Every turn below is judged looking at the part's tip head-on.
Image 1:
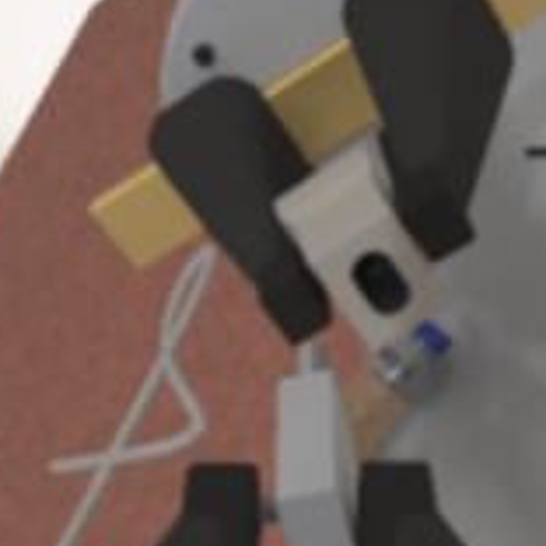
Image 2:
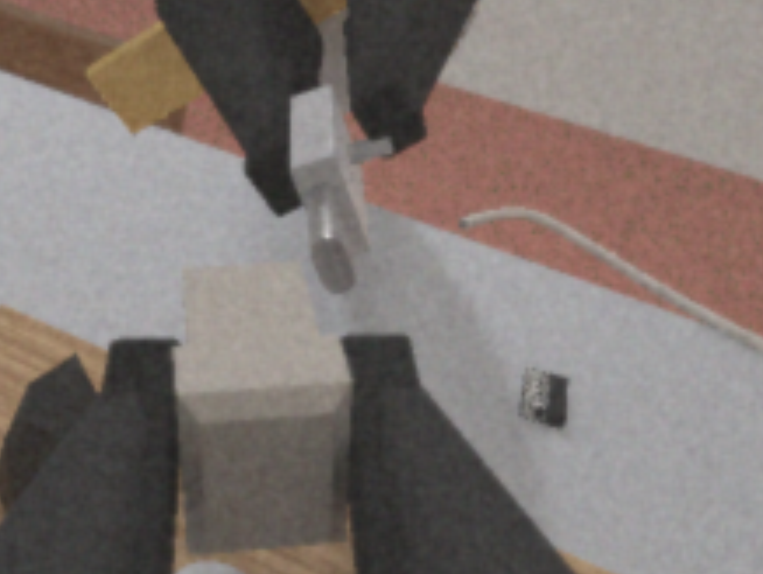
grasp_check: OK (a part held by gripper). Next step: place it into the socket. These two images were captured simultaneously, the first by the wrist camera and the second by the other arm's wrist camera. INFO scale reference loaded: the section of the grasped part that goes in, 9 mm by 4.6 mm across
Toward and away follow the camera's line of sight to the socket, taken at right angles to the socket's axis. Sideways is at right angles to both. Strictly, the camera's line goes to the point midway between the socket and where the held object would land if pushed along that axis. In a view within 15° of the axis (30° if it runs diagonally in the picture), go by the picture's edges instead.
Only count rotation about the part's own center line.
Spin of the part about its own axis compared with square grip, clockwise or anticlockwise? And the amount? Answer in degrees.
13 degrees clockwise

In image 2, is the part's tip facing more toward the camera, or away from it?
Toward
